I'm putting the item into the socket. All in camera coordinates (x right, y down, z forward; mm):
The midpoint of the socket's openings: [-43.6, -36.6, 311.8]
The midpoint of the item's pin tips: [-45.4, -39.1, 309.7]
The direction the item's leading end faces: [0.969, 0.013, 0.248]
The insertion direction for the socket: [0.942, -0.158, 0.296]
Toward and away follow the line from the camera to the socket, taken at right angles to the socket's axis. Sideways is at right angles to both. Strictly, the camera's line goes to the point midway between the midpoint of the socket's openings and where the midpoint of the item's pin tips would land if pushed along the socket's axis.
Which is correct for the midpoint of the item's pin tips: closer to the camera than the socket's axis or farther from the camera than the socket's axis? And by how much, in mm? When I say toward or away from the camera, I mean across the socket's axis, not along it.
Closer, 1.2 mm
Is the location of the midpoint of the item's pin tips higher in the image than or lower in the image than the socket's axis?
Higher
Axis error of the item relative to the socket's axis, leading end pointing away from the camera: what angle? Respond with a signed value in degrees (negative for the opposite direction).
-4
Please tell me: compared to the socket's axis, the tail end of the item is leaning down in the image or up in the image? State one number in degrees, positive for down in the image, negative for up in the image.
-9
